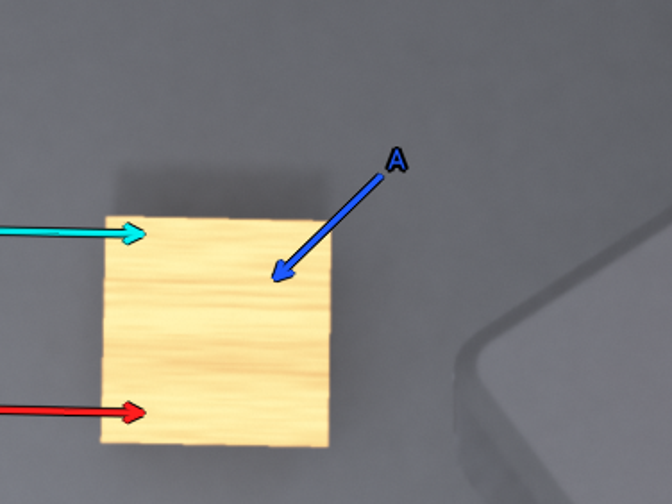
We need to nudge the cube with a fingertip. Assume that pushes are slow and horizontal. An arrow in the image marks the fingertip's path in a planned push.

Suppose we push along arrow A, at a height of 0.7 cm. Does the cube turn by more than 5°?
No
